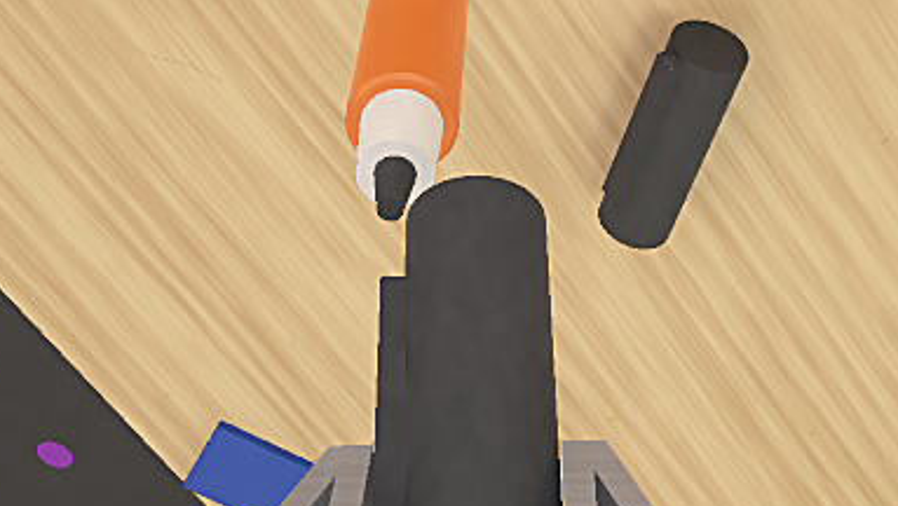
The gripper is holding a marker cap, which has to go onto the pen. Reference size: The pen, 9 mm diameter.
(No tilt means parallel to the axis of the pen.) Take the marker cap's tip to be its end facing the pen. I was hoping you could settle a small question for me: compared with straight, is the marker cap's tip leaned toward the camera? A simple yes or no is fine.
Yes
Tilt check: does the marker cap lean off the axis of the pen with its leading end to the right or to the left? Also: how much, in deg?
4° left
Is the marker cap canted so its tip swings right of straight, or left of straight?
Left
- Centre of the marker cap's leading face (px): [475, 220]
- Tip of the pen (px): [390, 210]
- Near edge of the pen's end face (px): [391, 198]
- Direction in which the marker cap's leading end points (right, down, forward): [-0.02, -0.67, 0.75]
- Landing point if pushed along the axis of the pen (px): [476, 201]
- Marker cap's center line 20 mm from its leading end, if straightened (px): [469, 342]
